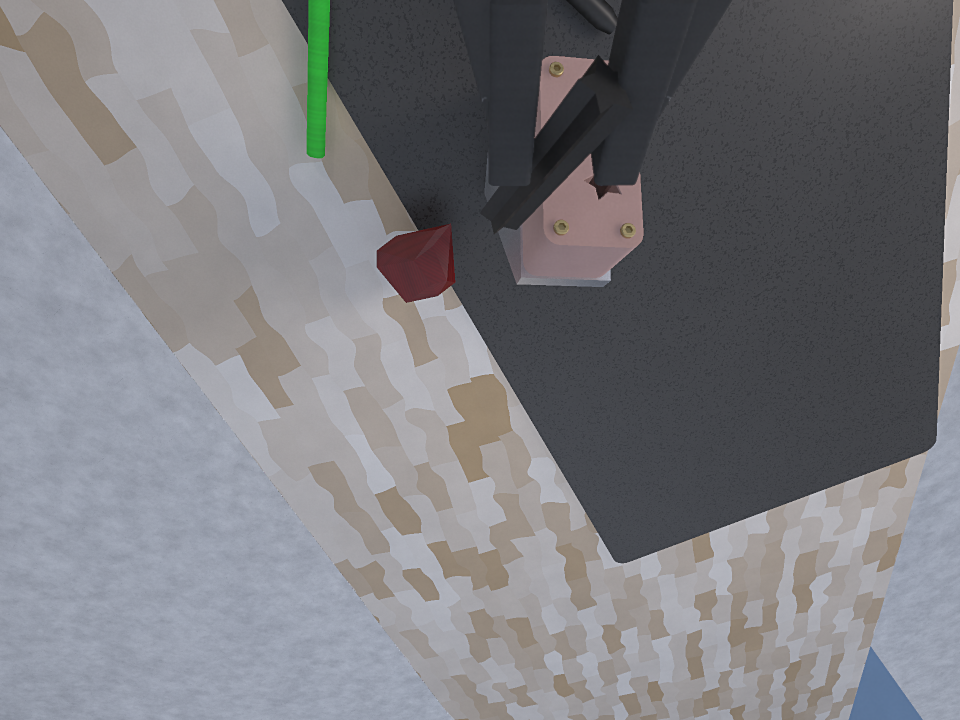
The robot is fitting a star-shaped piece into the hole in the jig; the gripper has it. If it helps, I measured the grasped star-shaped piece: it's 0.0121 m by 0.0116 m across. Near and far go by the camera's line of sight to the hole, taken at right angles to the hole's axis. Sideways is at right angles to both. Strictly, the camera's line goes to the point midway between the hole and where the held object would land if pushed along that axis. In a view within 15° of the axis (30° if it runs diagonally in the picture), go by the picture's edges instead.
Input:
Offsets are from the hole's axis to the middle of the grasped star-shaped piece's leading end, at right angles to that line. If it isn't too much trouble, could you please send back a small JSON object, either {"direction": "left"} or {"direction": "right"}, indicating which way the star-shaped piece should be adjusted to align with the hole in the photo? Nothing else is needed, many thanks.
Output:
{"direction": "right"}
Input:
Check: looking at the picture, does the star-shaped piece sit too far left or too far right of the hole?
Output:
Too far left
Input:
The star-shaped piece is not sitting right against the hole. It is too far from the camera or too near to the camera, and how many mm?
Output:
Too near to the camera, by 32.7 mm.
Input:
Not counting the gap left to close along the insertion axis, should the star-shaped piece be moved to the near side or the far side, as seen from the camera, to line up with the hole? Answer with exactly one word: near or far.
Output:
far
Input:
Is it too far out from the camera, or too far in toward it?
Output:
Too far in toward the camera, 32.7 mm.
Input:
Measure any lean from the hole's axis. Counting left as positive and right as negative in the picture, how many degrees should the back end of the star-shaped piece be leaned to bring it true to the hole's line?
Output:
9°
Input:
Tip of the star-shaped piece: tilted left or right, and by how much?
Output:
Left by 9°
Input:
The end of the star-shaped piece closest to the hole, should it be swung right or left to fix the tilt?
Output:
It should be swung right.
